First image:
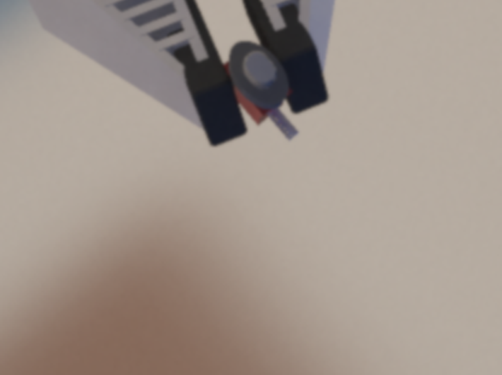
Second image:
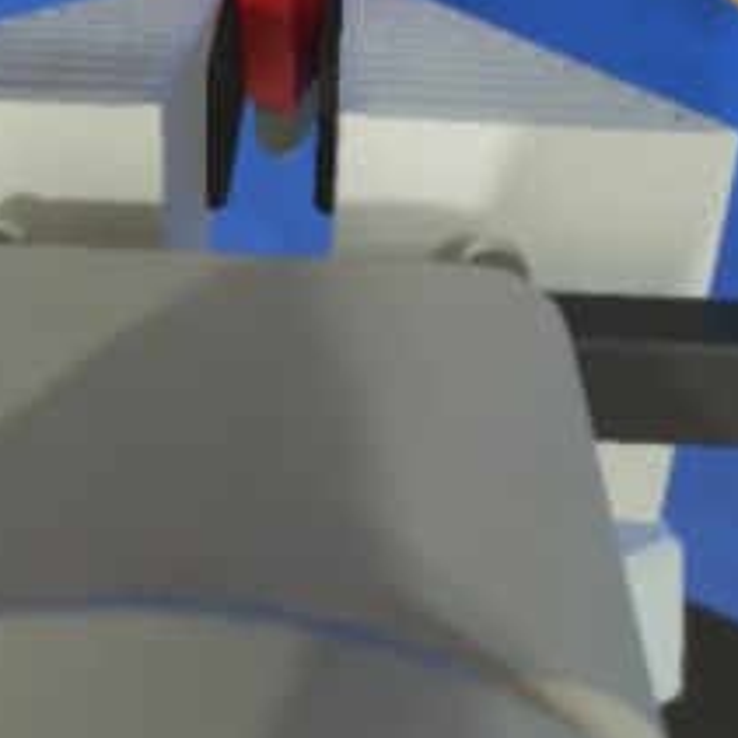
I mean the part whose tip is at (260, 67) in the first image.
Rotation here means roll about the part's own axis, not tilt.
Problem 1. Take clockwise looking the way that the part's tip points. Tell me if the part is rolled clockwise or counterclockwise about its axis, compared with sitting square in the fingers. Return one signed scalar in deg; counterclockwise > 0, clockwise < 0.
-18
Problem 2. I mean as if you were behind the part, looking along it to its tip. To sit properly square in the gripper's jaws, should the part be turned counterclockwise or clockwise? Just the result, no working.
counterclockwise
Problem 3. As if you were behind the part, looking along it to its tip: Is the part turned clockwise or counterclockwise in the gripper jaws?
clockwise
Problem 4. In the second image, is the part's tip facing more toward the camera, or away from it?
away
